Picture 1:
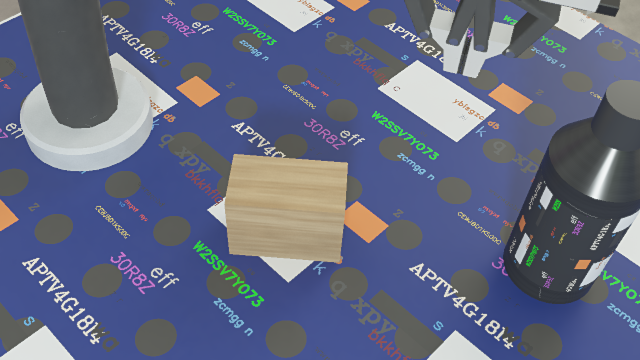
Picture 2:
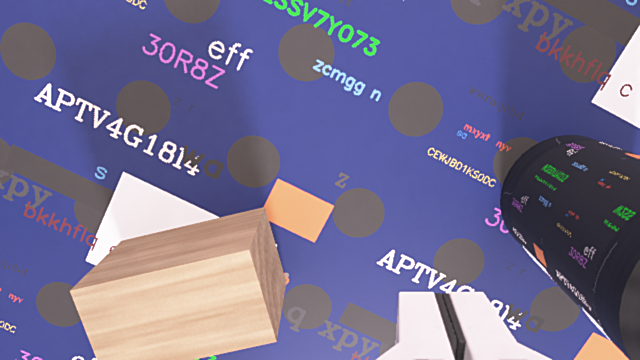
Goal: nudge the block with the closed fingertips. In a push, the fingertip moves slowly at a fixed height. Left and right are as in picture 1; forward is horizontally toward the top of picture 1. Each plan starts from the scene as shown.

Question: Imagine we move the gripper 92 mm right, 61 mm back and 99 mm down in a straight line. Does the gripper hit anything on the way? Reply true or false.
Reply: true

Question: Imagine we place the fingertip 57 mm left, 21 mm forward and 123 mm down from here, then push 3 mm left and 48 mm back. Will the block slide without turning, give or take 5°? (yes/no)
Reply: no

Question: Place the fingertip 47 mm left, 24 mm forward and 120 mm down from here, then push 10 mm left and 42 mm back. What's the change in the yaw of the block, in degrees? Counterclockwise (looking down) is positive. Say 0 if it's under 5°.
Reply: -28

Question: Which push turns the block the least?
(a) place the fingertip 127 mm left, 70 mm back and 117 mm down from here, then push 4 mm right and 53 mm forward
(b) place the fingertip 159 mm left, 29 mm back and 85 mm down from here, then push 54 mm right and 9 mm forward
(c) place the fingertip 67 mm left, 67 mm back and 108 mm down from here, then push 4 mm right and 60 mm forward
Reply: (b)

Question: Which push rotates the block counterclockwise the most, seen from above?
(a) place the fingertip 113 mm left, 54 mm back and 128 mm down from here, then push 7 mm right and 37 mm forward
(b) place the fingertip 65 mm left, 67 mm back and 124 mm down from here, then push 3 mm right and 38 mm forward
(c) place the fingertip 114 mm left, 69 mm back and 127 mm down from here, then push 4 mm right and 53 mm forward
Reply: (b)
